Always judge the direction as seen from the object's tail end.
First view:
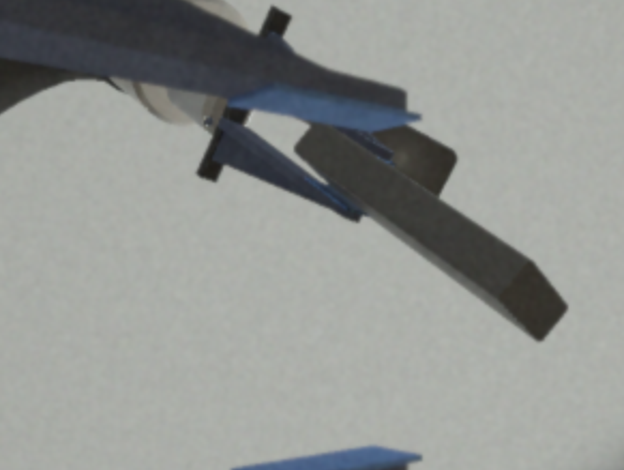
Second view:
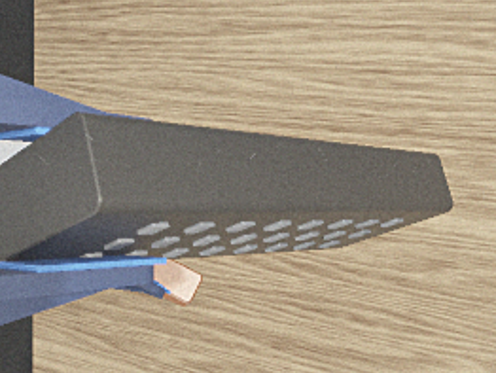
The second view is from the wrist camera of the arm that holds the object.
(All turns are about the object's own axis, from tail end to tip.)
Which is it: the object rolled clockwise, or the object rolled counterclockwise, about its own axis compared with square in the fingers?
counterclockwise
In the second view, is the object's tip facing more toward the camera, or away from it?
away
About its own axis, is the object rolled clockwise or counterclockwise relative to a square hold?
counterclockwise
